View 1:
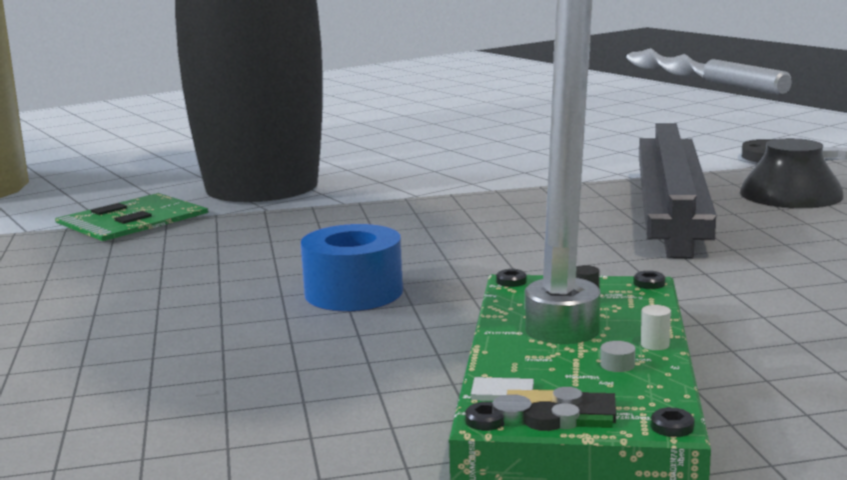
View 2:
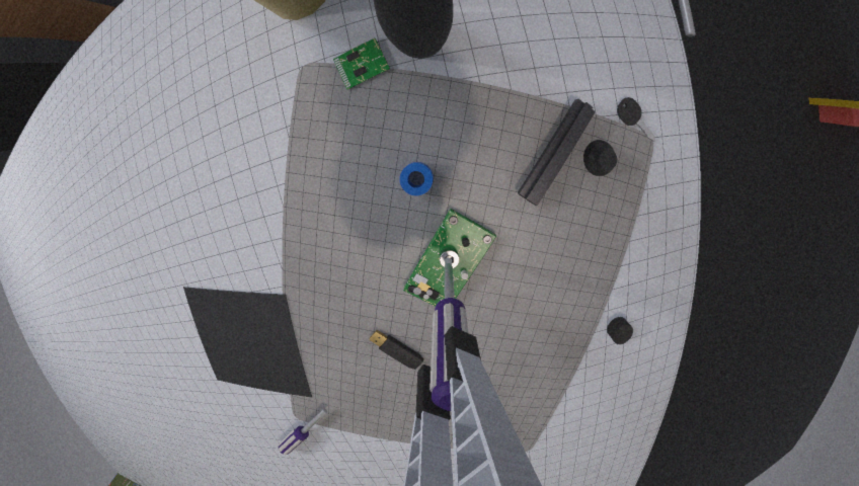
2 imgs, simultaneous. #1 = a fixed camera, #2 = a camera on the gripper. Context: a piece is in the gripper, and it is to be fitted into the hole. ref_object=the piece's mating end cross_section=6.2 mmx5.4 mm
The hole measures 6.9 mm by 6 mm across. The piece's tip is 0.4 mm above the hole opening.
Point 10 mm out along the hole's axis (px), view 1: (562,240)
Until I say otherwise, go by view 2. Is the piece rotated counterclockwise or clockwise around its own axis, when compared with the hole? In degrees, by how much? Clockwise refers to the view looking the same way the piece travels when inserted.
0 degrees
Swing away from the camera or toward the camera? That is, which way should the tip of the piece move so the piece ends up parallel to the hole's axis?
Away
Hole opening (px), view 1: (562,289)
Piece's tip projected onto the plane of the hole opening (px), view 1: (558,290)
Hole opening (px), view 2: (449,260)
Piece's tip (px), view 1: (558,288)
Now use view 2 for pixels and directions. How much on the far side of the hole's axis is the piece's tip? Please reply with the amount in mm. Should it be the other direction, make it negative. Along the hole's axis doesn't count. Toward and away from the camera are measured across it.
0
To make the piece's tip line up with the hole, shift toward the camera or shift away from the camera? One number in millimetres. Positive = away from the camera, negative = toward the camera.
0
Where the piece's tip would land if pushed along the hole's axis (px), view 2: (448,260)
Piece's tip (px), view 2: (448,260)
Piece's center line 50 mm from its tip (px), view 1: (572,30)
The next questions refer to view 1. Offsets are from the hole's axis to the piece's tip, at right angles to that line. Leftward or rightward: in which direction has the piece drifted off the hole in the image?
Leftward
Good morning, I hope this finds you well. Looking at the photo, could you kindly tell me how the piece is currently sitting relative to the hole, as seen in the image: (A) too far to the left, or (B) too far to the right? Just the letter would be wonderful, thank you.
A
